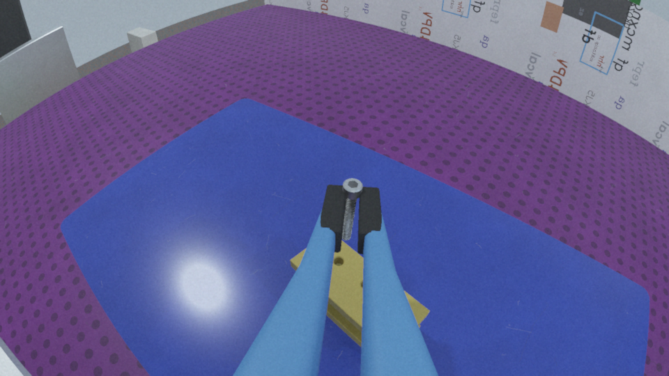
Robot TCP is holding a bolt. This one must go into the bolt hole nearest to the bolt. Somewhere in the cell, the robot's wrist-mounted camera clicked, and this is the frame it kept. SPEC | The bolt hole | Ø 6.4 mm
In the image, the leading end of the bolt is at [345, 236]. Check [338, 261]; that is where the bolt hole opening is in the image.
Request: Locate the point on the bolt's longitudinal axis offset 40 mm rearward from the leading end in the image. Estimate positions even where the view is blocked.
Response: [352, 185]
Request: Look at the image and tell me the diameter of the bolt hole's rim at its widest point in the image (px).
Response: 10 px
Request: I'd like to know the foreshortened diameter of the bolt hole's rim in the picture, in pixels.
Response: 8 px
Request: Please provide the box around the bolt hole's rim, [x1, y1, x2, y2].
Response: [333, 256, 343, 265]
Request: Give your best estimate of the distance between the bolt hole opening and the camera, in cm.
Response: 20.7 cm
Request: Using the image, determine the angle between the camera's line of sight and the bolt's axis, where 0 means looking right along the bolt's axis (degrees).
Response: 37 deg
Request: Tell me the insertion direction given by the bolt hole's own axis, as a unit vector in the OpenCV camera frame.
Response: [0.00, 0.71, 0.71]
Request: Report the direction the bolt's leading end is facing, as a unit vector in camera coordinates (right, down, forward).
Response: [-0.06, 0.70, 0.71]
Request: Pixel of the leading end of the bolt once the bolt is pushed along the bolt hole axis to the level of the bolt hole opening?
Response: [344, 262]
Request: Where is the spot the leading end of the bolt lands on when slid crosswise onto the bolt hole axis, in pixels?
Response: [339, 234]
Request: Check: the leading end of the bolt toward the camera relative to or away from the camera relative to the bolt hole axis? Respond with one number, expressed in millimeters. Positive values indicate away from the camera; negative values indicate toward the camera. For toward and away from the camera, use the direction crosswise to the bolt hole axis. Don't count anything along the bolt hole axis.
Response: -1
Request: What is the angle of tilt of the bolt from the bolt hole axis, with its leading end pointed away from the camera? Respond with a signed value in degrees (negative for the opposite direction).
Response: 0
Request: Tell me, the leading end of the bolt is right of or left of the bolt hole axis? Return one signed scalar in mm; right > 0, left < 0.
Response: 3
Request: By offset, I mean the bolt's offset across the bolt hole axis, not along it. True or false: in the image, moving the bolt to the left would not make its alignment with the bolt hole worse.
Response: True
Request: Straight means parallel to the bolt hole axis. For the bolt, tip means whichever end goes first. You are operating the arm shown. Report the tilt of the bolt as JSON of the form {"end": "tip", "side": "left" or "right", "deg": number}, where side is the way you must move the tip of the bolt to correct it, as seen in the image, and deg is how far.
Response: {"end": "tip", "side": "right", "deg": 3}
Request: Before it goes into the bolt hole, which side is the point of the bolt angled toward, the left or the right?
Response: It's angled toward the left.
